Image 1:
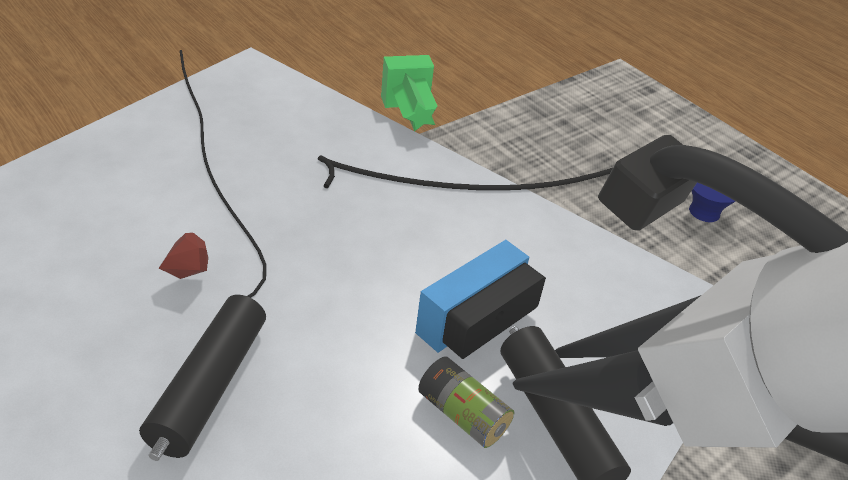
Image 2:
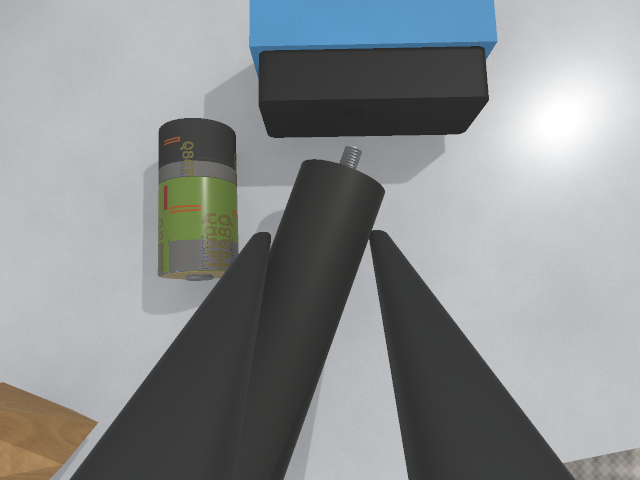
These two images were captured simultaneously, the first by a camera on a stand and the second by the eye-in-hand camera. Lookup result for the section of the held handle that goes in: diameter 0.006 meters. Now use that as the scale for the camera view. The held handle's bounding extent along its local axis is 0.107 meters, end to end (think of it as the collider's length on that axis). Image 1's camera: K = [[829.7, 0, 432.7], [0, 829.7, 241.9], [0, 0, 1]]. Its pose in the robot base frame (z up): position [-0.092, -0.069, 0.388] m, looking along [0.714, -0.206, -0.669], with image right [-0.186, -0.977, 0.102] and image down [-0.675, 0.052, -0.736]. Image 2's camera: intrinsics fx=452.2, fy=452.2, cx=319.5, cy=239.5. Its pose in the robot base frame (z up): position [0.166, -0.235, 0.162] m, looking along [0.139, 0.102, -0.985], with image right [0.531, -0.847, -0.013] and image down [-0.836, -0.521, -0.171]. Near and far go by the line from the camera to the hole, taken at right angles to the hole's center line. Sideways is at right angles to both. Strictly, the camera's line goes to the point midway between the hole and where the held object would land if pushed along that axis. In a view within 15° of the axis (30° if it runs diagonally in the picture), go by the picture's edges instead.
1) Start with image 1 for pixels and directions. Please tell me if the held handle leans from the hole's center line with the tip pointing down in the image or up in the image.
Up
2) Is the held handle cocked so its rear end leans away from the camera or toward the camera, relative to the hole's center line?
Toward
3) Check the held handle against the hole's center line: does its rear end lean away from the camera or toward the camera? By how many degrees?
Toward, 13 deg
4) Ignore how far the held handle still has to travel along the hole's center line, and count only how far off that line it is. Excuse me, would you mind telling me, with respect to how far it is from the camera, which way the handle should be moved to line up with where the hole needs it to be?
Nearer the camera
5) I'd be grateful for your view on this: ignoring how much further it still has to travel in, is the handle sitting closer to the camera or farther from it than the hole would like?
farther
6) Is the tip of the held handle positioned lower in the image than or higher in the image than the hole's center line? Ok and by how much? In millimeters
Lower, 1 mm
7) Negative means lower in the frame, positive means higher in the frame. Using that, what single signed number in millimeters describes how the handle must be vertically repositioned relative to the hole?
+1 mm
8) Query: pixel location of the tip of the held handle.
[513, 329]
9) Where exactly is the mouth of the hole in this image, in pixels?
[499, 315]
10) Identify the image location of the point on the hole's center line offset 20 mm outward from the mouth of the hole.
[524, 335]
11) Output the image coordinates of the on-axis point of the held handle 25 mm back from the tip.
[533, 361]
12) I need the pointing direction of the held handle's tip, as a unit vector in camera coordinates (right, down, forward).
[-0.39, -0.66, 0.65]
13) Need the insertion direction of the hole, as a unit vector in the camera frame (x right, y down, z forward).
[-0.69, -0.54, 0.49]
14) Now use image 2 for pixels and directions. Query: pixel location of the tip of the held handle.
[353, 149]
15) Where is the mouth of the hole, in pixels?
[353, 112]
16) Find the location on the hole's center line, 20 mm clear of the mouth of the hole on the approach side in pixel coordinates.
[354, 171]
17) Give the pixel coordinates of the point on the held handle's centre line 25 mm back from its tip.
[327, 221]
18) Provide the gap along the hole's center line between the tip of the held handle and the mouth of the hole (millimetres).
12 mm
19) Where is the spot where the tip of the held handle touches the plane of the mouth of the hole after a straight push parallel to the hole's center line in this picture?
[352, 115]
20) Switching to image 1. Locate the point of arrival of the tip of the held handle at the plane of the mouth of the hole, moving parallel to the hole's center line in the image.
[499, 318]
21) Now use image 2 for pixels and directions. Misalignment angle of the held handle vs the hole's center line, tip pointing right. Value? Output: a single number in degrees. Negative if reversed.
20
